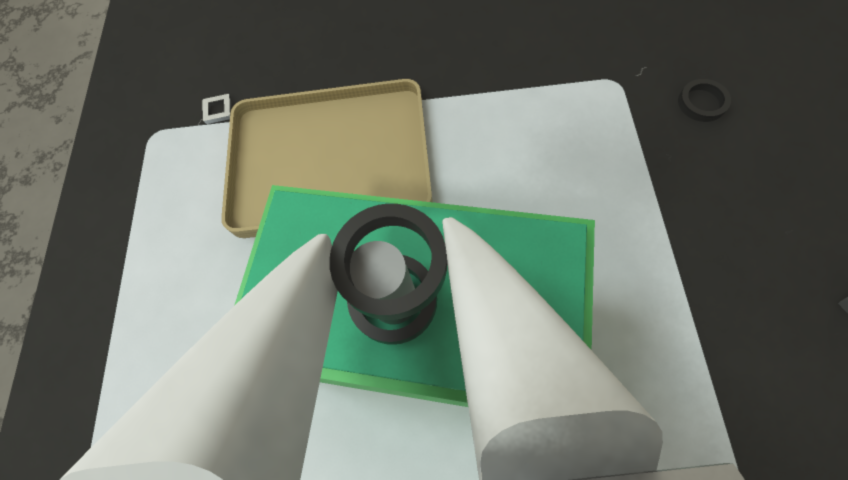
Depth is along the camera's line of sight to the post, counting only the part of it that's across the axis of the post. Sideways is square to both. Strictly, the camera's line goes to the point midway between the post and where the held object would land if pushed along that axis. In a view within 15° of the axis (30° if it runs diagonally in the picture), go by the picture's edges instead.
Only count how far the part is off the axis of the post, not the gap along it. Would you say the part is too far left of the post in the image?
No
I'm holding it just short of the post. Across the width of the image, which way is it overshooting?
To the right.
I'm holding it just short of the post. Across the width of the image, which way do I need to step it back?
To the left.
